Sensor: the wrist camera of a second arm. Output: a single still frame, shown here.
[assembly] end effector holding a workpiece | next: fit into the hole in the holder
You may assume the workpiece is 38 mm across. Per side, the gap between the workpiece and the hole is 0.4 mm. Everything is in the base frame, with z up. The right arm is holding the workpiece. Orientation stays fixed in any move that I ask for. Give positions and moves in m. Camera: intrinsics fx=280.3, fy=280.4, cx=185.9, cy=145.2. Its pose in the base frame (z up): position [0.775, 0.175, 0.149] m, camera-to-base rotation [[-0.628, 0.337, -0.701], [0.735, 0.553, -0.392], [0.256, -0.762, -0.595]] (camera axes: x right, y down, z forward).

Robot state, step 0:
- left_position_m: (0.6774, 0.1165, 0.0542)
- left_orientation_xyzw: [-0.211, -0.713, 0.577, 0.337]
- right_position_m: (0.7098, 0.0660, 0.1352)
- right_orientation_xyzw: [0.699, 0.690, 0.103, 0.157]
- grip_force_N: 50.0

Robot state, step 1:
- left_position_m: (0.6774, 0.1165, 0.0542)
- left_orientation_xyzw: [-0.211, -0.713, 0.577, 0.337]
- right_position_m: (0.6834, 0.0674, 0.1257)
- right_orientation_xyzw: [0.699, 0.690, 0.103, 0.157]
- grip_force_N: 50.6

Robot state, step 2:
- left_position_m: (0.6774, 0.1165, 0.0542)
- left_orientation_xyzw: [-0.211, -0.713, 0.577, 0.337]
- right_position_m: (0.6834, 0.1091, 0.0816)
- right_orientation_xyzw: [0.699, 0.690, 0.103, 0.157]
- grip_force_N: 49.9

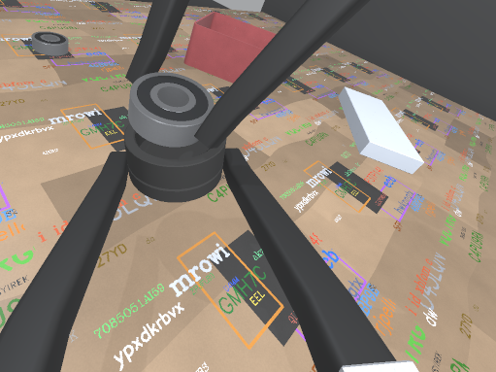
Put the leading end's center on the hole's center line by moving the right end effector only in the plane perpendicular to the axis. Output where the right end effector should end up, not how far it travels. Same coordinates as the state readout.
(0.6836, 0.1137, 0.0824)
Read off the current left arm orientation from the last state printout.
[-0.211, -0.713, 0.577, 0.337]
